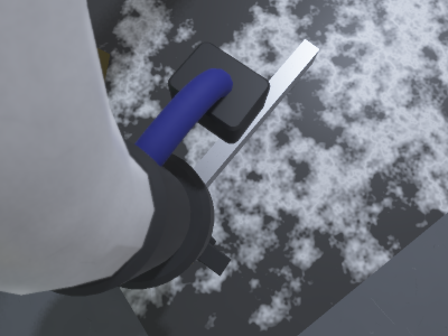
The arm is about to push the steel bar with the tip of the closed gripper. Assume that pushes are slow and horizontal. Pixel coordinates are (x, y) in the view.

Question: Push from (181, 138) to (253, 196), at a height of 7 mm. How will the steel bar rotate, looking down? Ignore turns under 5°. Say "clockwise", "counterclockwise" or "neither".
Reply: counterclockwise
